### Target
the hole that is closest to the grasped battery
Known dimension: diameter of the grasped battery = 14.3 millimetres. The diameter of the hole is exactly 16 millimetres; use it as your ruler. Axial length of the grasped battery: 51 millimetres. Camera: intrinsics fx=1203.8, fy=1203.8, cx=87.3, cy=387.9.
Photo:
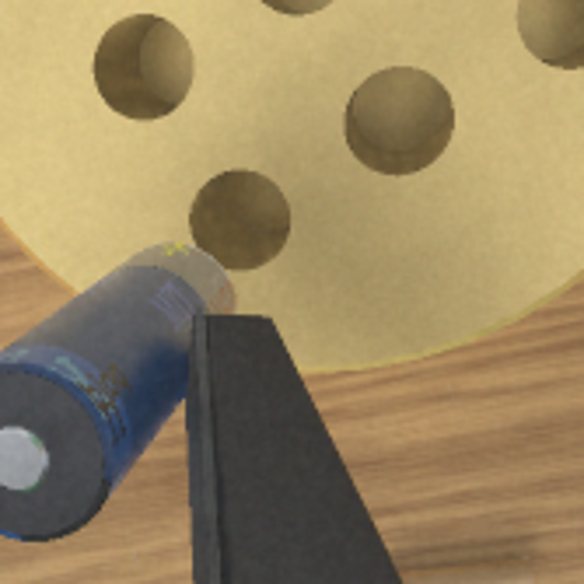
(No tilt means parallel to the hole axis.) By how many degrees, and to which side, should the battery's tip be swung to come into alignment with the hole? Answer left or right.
3 degrees, left

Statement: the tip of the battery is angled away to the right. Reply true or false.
true

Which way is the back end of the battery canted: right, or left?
It's canted left.
